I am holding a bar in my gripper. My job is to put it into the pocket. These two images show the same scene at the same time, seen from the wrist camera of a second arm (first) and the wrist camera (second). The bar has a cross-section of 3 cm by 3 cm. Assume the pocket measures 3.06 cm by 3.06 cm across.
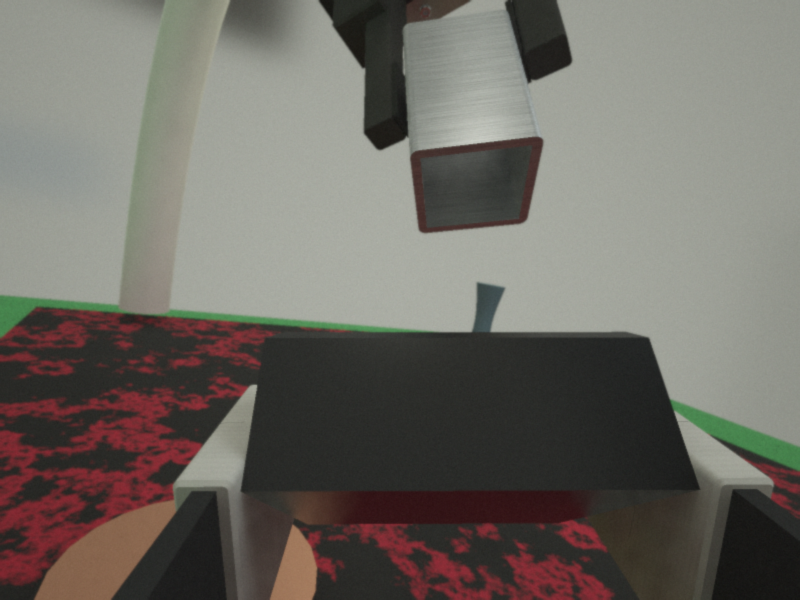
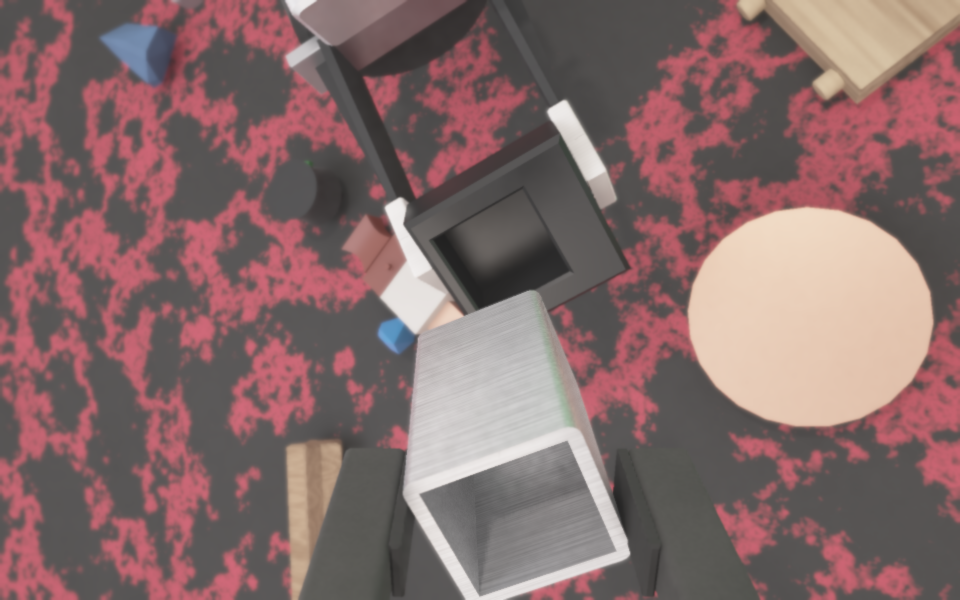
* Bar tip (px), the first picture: [473, 191]
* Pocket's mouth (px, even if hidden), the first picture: [470, 385]
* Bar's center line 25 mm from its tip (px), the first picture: [463, 124]
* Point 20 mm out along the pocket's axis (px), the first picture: [461, 294]
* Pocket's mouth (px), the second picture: [502, 257]
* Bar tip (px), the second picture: [499, 364]
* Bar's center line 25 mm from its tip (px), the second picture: [508, 427]
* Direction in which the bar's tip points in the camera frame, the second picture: [-0.04, -0.42, 0.91]
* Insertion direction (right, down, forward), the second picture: [-0.04, -0.44, 0.90]
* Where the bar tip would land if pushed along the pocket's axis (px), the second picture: [489, 273]
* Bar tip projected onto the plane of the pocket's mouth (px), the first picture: [501, 390]
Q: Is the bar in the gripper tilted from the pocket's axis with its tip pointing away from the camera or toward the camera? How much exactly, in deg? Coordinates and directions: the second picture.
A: Away, 1 deg
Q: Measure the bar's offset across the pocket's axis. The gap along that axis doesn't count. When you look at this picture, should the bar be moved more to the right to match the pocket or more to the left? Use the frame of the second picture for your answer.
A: right
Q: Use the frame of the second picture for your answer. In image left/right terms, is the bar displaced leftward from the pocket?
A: Yes
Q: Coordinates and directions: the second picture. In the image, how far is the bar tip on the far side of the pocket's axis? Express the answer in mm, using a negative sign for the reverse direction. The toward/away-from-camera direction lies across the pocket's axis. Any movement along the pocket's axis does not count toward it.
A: 4.8
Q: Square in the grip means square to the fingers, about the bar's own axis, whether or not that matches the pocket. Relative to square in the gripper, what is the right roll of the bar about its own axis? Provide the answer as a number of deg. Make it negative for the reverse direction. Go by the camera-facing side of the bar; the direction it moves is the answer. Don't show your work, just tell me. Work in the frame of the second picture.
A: -23
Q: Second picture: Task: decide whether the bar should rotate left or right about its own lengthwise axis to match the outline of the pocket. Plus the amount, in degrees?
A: Left, 8 deg
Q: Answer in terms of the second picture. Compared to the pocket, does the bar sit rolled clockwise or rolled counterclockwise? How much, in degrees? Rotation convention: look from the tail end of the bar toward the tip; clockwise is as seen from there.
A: Clockwise, 8 deg
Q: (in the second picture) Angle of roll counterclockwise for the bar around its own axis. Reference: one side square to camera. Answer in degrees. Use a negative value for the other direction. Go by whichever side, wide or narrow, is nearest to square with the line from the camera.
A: 15
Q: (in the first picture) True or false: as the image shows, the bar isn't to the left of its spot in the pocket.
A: True
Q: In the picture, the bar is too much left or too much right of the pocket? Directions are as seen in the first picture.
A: Too much right
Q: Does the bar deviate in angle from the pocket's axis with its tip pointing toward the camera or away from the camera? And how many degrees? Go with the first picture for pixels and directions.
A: Away, 1 deg
